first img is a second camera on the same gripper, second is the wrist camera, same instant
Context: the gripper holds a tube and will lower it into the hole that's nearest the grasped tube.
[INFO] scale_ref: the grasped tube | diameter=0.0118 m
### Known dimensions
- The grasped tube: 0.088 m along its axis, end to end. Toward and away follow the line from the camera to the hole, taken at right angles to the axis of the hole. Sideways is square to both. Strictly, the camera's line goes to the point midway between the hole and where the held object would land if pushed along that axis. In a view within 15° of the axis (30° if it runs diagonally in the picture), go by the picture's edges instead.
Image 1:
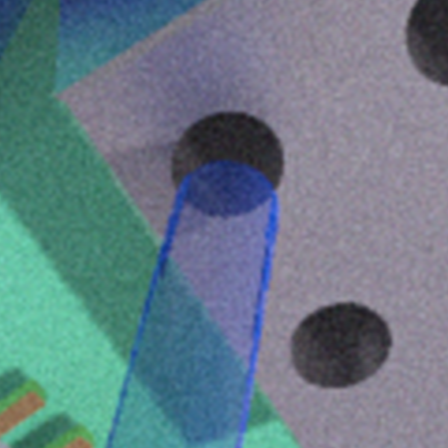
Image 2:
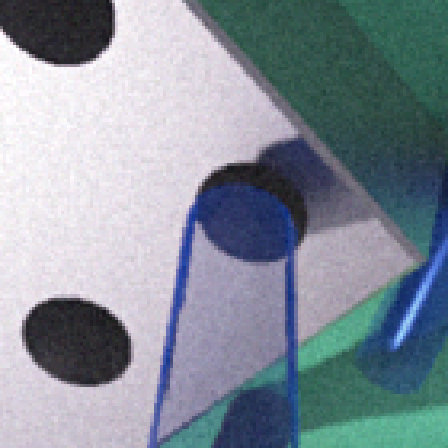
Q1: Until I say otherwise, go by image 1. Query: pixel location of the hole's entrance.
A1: (227, 165)
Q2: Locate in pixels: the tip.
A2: (226, 208)
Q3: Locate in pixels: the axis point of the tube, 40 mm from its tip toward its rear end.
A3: (181, 417)
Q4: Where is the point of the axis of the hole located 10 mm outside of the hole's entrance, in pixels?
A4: (232, 210)
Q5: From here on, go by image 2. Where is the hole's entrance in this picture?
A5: (252, 214)
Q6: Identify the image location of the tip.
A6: (240, 229)
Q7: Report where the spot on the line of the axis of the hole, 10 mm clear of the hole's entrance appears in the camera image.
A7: (234, 248)
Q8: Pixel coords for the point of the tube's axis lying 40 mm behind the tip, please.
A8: (227, 421)
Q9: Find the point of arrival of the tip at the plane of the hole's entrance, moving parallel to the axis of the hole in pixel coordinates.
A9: (253, 204)
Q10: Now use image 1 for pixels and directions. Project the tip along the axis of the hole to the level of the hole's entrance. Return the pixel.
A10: (223, 175)
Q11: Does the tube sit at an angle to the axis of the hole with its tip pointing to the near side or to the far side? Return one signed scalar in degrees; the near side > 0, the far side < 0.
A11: -3.4
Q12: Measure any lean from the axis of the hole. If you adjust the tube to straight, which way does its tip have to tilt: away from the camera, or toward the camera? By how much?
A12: Toward the camera, 3.4 degrees
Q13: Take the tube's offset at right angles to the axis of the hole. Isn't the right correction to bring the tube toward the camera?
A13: Yes
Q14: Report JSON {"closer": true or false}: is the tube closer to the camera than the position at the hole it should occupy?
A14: {"closer": false}
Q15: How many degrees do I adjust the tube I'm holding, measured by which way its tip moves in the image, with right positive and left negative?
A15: -8.8°
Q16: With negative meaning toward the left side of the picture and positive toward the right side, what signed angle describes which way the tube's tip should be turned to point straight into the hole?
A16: -8.8°
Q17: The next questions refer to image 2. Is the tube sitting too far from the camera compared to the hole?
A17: No
